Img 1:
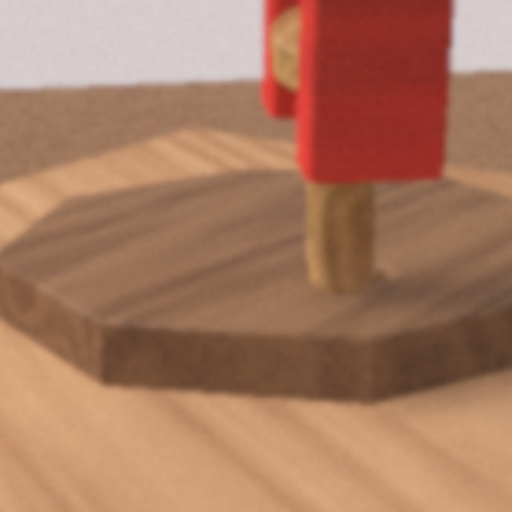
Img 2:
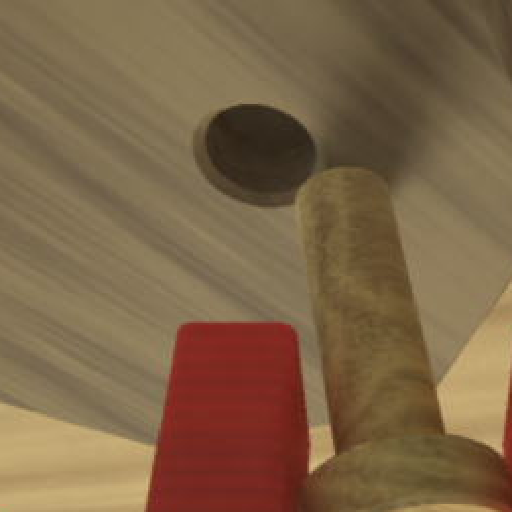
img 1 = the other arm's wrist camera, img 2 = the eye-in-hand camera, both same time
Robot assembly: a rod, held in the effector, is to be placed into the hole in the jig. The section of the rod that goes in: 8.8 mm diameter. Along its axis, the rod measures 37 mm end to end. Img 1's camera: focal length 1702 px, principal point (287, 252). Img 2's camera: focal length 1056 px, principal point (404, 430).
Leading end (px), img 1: (342, 279)
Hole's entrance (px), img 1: (352, 270)
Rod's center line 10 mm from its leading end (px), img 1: (341, 214)
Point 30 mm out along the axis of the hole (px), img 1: (353, 53)
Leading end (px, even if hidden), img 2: (341, 196)
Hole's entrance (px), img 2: (259, 157)
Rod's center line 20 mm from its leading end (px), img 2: (376, 373)
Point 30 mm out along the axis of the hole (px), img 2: (188, 425)
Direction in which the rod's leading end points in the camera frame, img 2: [-0.17, -0.83, 0.52]
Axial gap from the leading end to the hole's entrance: 1.1 mm
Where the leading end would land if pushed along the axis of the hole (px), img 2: (342, 187)
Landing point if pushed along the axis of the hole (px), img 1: (341, 287)
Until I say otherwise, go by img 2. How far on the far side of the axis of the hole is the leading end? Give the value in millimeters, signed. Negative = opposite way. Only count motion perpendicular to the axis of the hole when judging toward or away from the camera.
+1.0
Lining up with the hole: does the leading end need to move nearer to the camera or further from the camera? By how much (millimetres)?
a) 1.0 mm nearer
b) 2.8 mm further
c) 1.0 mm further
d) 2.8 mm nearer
a
